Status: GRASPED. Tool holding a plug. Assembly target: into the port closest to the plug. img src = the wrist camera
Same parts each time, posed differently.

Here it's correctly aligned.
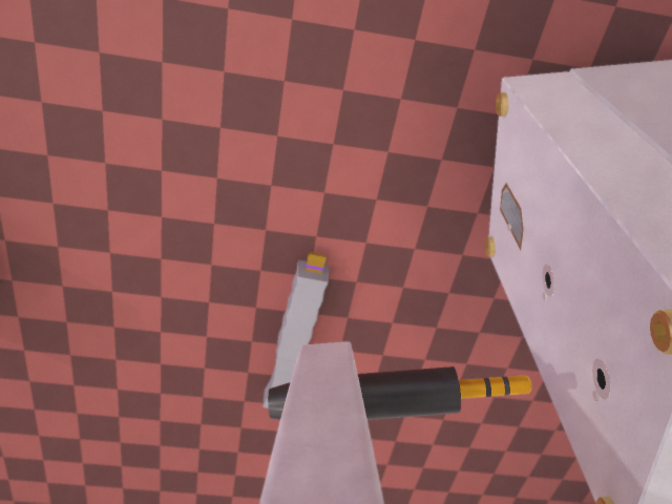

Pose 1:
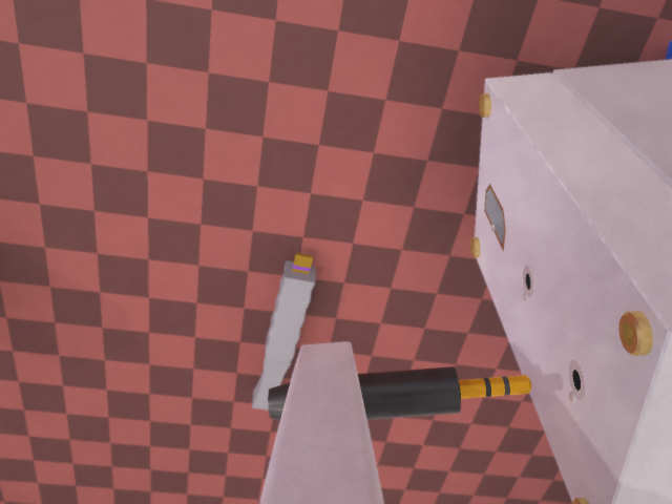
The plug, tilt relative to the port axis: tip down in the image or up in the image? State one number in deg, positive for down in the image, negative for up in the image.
0
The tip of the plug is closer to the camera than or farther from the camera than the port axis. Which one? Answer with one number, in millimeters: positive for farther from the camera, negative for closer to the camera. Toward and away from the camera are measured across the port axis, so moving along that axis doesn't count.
+0.1
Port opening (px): (576, 380)
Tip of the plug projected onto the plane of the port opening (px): (576, 380)

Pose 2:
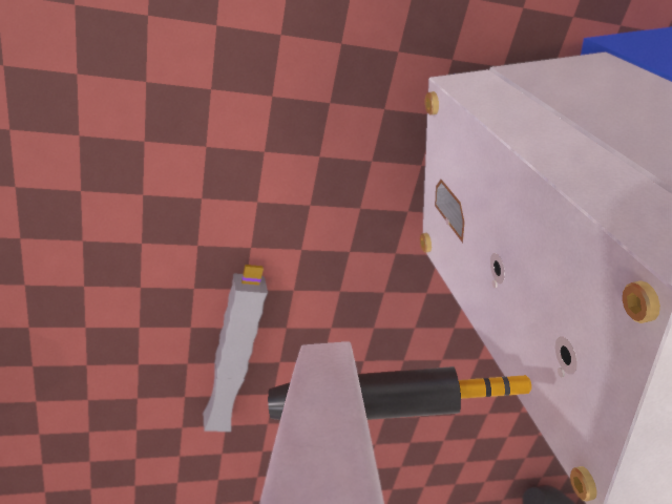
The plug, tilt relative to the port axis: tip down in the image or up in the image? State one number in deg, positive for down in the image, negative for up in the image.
+8
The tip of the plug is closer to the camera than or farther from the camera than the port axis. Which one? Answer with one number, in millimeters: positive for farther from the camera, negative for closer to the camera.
-3.1
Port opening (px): (565, 355)
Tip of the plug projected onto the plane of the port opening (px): (579, 373)

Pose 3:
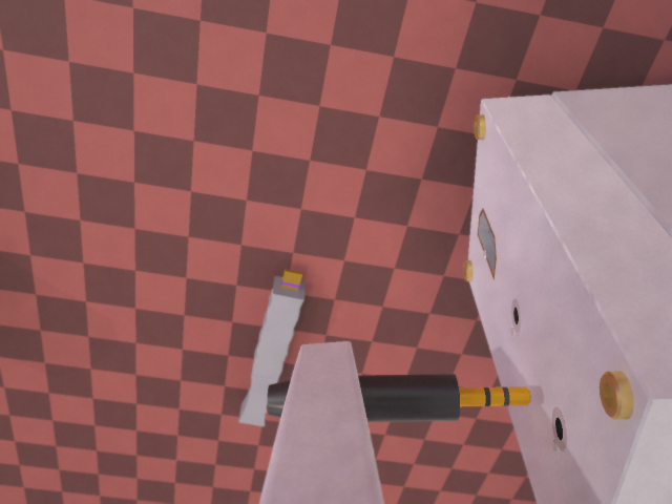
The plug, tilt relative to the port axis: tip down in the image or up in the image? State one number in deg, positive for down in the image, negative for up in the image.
+1
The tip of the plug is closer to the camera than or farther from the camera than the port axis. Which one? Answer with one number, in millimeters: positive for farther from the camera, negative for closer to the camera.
+4.5
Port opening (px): (559, 428)
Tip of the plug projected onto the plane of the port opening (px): (547, 395)
